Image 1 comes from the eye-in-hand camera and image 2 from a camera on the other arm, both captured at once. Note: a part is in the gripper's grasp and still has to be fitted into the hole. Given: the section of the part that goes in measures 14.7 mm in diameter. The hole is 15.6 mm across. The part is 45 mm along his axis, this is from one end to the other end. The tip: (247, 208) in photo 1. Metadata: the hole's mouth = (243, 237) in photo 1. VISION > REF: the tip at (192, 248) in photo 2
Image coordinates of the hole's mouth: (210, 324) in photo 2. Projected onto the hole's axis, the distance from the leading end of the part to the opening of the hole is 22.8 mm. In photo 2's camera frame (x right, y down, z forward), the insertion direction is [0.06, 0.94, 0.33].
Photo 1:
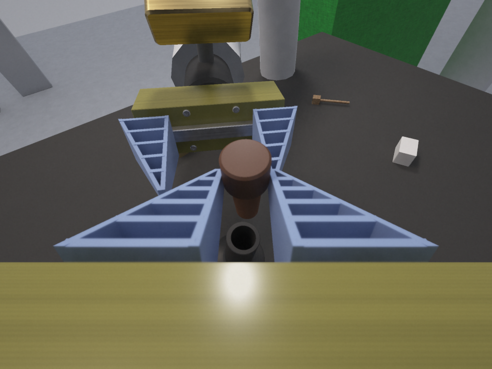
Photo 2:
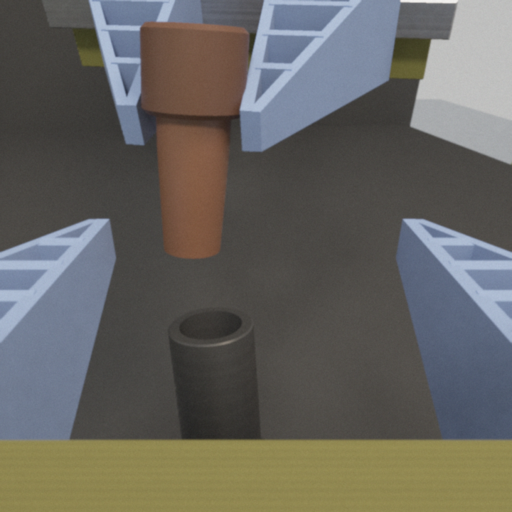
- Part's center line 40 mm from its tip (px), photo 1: (245, 164)
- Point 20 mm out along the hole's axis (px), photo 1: (246, 225)
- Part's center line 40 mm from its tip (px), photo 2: (194, 52)
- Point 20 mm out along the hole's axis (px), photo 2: (203, 247)
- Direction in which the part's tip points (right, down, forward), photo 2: [-0.05, 0.93, 0.36]
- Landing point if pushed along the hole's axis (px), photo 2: (201, 341)
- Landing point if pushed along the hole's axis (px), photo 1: (243, 224)

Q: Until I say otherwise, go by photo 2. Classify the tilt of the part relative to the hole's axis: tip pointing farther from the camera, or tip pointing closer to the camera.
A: Farther

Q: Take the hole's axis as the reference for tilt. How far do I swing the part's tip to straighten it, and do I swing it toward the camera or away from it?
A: 2°, toward the camera

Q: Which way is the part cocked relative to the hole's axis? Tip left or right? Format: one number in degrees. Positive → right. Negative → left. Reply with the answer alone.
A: -6

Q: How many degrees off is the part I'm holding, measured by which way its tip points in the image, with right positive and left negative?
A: -6°

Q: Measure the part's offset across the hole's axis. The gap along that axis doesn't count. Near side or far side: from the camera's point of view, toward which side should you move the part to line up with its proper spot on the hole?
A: Far side

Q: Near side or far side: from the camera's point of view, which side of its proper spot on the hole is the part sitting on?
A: Near side
